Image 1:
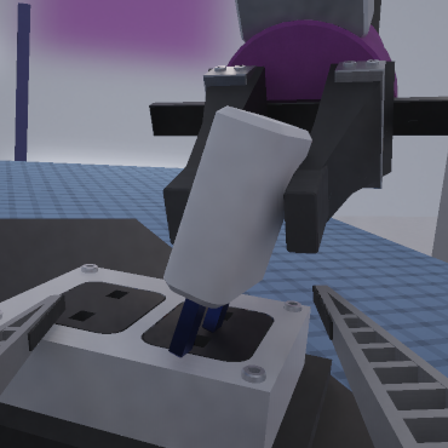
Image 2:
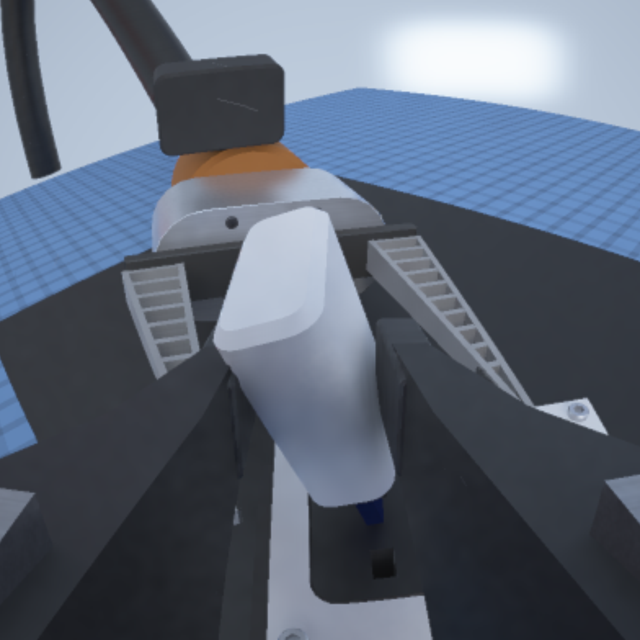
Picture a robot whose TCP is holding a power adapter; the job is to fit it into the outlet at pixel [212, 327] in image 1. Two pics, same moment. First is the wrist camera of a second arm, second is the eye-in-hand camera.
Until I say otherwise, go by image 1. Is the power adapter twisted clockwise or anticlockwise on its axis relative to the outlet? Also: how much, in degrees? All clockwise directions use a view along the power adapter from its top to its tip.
Clockwise, 4 degrees
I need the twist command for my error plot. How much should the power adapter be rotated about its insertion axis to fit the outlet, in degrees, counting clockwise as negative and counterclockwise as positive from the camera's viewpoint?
4°
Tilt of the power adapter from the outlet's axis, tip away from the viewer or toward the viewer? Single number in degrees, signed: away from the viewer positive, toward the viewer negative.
+1
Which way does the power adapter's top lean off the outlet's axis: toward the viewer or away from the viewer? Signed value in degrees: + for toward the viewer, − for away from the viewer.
+1
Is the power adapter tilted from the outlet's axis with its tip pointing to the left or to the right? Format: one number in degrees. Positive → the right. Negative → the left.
-13
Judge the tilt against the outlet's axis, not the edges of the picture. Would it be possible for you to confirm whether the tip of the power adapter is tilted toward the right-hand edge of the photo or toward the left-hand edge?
It is tilted toward the left-hand edge.
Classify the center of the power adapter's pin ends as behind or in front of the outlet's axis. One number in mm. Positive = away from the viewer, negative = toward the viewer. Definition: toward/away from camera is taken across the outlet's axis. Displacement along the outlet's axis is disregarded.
-12.5
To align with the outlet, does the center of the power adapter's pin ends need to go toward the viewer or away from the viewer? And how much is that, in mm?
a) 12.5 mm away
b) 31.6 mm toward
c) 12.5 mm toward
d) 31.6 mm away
a
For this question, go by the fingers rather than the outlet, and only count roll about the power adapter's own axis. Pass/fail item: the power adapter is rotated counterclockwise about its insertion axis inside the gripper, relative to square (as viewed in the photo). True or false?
False
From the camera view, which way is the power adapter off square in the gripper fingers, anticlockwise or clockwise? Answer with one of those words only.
clockwise
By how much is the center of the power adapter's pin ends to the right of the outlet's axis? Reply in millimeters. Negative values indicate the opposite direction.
-4.2
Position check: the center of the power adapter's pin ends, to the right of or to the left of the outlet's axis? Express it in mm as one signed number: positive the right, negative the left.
-4.2
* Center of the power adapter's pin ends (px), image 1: (196, 339)
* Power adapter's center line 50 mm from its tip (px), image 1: (254, 169)
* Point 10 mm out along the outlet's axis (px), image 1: (214, 295)
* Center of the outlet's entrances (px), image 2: (378, 522)
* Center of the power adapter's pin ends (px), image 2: (373, 475)
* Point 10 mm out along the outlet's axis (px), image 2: (376, 497)
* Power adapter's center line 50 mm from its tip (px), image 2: (300, 320)
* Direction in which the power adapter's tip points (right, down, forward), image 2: [0.30, 0.78, 0.55]
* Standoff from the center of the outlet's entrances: 1.3 mm
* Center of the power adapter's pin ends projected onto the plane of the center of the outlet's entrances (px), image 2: (374, 478)
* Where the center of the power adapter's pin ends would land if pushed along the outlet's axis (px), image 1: (196, 343)
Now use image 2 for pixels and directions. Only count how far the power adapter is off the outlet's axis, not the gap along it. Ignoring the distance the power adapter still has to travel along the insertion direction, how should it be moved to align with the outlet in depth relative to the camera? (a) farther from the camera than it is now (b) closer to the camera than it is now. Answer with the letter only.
b
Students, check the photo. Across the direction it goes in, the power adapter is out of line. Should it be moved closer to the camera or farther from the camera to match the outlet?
Closer
